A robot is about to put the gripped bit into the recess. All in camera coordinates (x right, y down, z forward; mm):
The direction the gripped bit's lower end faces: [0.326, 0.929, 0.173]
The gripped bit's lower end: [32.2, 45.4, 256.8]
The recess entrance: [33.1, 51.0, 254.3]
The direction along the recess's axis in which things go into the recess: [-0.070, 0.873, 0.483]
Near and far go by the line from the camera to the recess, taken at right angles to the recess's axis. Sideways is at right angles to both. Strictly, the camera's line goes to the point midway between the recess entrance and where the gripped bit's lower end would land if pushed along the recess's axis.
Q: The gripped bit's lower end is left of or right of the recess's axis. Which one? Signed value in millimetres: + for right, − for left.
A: -2.1
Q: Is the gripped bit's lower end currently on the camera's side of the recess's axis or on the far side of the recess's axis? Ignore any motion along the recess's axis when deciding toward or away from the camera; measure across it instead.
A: far side
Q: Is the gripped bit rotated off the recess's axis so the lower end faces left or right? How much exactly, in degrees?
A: 26.3° right
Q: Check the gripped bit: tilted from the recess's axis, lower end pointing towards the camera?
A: yes
